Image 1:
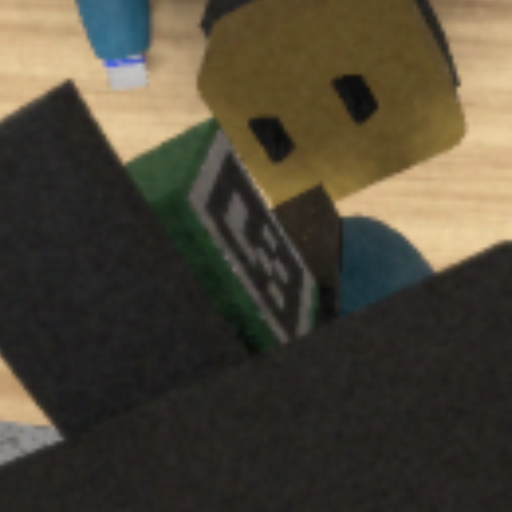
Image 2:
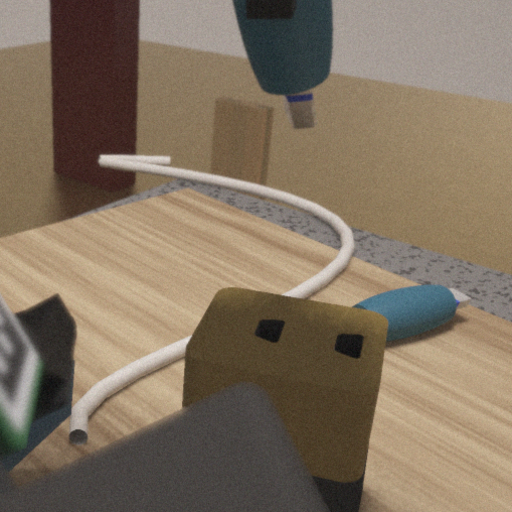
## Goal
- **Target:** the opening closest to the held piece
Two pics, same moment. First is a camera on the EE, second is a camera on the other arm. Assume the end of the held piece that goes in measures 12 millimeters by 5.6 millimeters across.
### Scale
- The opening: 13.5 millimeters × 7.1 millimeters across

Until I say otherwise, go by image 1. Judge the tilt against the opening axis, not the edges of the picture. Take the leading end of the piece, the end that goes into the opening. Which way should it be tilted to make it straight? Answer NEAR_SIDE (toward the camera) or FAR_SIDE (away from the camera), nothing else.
NEAR_SIDE
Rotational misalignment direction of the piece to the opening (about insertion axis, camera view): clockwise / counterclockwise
counterclockwise
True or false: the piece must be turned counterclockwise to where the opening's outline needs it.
False
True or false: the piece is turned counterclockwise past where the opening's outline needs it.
True
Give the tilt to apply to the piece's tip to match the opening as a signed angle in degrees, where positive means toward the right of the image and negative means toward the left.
+2°
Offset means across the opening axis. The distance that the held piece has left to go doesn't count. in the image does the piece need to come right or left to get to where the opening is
right
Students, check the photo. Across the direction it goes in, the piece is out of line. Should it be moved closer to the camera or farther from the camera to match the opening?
Farther
